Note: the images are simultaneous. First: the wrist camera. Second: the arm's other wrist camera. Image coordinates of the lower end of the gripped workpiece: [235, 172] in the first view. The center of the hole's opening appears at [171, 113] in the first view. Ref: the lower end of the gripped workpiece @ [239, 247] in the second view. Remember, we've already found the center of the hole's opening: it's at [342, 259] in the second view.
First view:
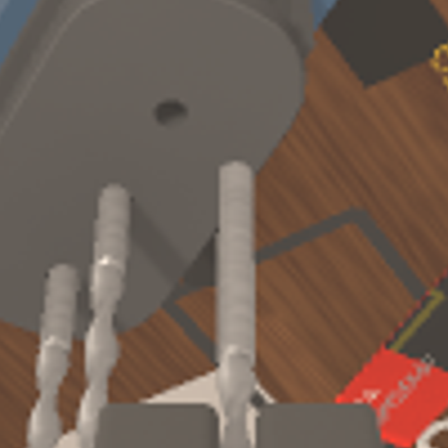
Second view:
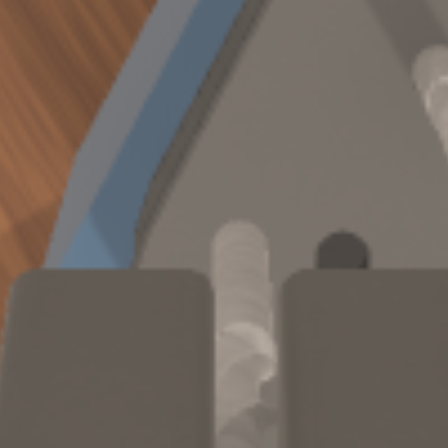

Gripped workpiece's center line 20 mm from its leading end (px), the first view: [236, 303]
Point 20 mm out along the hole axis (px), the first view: [165, 234]
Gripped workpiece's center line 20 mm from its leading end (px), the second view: [242, 322]
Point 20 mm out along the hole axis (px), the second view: [357, 332]
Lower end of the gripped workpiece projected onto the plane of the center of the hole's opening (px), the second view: [239, 223]
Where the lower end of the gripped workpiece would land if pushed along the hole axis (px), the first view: [235, 130]
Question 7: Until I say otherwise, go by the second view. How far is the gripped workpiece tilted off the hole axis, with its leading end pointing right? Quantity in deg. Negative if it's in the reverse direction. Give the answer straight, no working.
0
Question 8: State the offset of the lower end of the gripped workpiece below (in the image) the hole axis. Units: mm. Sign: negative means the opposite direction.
-2.6
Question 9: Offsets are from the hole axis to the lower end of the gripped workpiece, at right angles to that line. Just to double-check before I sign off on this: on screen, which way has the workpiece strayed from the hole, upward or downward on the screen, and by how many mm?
Upward, 2.6 mm
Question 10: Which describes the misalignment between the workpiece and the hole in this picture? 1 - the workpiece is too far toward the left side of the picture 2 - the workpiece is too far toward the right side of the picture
1
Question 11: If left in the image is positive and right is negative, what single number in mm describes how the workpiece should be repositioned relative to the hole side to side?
-7.5 mm
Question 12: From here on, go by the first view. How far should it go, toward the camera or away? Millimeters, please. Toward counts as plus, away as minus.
+2.4 mm
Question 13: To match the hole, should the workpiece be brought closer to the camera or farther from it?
Closer
